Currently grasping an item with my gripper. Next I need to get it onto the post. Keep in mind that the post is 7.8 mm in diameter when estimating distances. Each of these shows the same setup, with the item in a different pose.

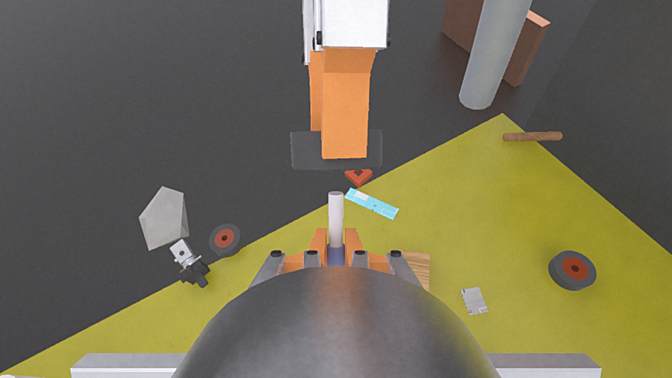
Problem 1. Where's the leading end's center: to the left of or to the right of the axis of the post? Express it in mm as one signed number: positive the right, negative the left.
1
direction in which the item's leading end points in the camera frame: [0.03, 0.99, 0.16]

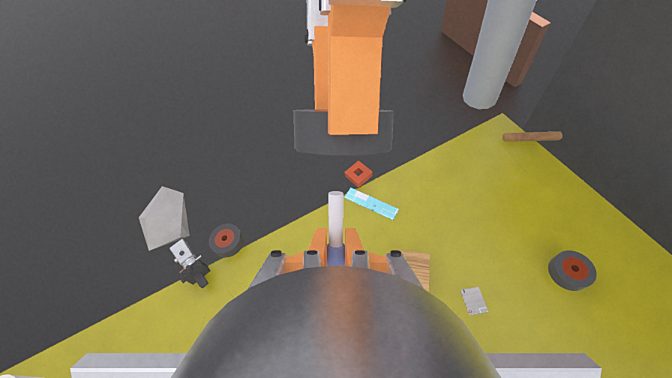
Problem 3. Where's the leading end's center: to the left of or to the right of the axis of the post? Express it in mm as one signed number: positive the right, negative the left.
4
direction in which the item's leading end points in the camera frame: [0.00, 0.97, 0.26]

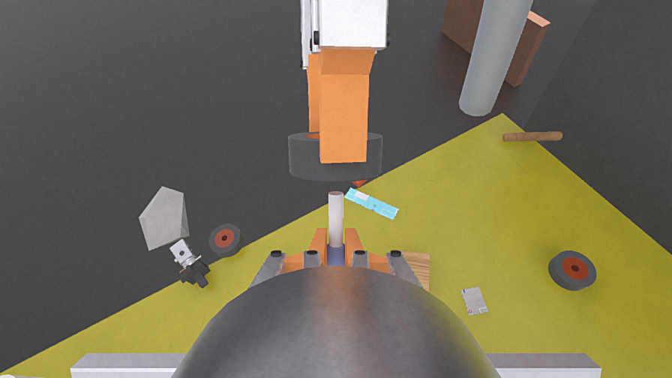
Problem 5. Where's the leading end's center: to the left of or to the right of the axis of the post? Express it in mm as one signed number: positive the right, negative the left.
0
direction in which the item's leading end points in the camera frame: [0.00, 0.96, 0.27]
